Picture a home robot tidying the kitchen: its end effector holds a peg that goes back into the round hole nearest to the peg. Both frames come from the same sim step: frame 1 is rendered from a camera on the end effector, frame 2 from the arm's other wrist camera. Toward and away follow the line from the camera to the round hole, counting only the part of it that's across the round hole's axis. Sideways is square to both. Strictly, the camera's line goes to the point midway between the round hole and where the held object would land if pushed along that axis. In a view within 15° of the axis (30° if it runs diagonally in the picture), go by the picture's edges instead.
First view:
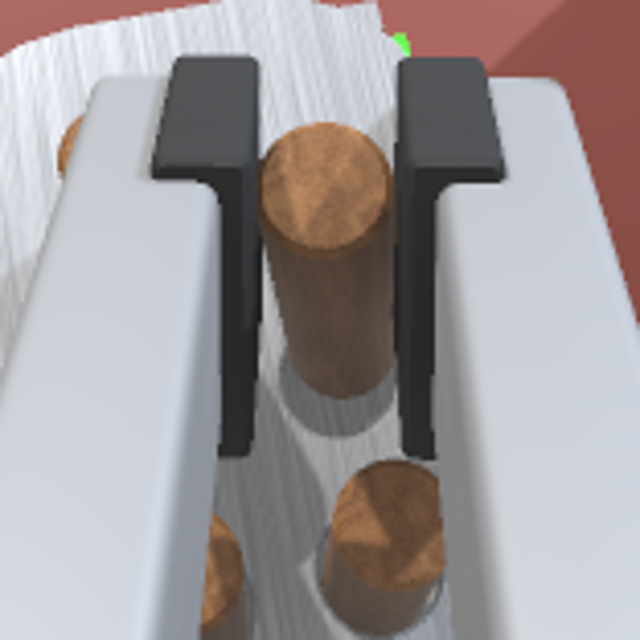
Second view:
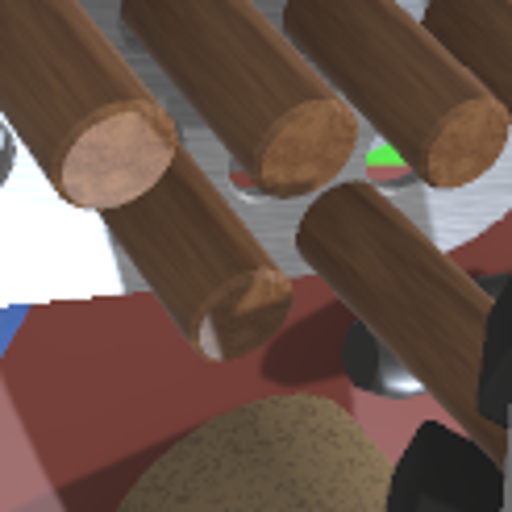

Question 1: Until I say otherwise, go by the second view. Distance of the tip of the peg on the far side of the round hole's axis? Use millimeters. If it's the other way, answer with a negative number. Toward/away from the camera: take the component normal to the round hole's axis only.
0.2
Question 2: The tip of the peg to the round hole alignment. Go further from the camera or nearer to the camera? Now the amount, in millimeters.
nearer, 0.2 mm
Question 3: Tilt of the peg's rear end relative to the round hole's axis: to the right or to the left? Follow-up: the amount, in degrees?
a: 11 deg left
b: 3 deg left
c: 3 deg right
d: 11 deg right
c
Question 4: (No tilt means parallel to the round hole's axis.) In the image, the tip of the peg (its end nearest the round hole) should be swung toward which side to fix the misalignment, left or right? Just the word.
right
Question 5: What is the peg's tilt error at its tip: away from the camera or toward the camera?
The tip is off by 2° away from the camera.
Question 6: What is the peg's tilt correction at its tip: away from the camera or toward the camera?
The tip needs 2° toward the camera.
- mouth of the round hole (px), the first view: (339, 377)
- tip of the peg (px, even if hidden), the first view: (342, 343)
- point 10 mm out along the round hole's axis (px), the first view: (343, 347)
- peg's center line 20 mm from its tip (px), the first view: (334, 273)
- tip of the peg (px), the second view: (336, 219)
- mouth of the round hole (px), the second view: (279, 155)
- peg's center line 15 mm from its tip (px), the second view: (433, 317)
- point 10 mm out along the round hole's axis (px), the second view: (334, 220)
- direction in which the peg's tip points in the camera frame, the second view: [-0.62, -0.47, 0.63]
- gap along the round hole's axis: 10.0 mm
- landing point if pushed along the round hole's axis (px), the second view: (281, 155)
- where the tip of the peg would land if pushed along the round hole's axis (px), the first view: (338, 373)
